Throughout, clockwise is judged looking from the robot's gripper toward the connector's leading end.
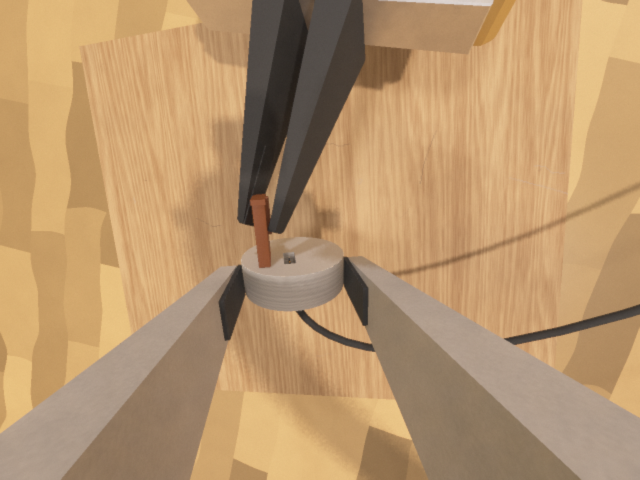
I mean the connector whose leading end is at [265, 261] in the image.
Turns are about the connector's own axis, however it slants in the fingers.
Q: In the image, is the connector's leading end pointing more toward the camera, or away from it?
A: Away

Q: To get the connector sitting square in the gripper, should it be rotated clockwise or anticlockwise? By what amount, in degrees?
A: 28° clockwise
